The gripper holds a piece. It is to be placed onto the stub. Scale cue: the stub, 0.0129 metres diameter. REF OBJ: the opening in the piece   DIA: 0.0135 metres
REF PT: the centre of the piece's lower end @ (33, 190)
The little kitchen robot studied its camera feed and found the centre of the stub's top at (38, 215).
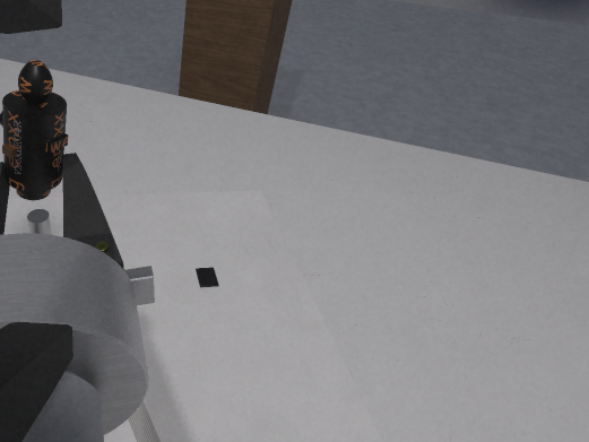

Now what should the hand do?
Tilt the piece's tail end 7° left, pivoting on its bottom. Move the piece 1 mm right and 4 mm away from the camera. Then push it straight on.
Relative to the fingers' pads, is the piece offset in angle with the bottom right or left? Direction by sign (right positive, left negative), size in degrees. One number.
-12
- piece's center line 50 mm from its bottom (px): (35, 109)
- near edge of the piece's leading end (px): (35, 200)
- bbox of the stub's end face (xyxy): [27, 208, 49, 223]
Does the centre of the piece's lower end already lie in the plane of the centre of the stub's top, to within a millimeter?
no
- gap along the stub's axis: 23 mm
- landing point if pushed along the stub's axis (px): (38, 220)
